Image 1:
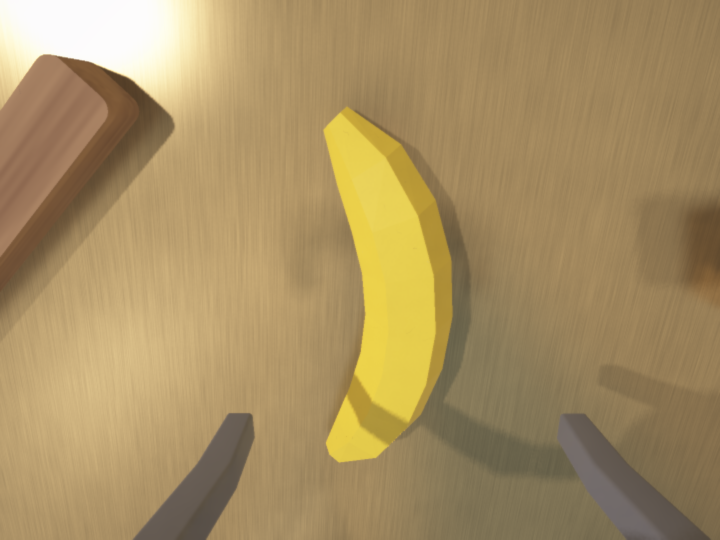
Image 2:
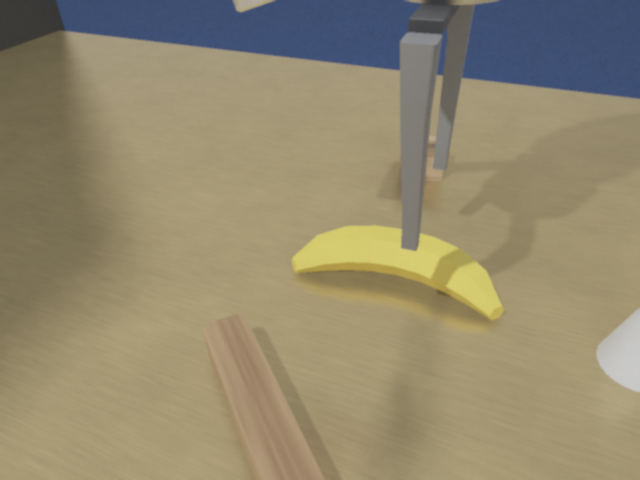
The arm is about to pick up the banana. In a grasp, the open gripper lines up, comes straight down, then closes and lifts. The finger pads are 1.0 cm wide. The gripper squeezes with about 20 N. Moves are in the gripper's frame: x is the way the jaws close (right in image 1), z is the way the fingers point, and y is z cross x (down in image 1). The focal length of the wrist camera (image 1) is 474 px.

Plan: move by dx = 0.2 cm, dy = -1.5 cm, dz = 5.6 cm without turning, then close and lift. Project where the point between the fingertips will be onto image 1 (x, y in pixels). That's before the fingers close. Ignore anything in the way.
(400, 309)

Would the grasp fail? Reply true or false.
false
